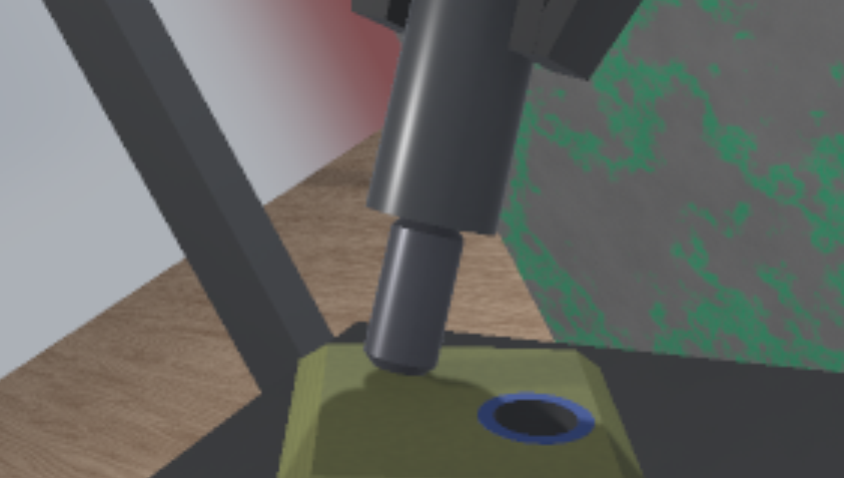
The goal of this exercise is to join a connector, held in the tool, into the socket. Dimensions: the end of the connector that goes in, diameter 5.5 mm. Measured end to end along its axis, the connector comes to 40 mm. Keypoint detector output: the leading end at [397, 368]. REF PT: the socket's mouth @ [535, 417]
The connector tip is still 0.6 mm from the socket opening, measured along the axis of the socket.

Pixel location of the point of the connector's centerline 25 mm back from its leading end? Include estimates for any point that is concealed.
[471, 34]
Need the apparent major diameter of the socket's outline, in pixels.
85 px
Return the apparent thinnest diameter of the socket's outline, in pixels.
36 px
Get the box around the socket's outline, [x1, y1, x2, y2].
[493, 399, 578, 436]
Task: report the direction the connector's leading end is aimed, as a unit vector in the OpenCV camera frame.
[-0.22, 0.97, -0.07]
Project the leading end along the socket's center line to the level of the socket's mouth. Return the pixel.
[397, 377]
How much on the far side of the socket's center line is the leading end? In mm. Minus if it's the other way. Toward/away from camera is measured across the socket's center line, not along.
+5.5
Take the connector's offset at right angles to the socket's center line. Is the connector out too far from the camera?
Yes
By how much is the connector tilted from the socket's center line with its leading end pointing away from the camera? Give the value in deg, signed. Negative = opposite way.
-13
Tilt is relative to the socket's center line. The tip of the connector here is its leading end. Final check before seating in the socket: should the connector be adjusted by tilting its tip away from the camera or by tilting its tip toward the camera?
It should be adjusted by tilting its tip 13° away from the camera.
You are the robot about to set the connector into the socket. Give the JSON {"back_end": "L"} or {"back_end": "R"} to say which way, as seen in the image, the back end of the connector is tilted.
{"back_end": "R"}
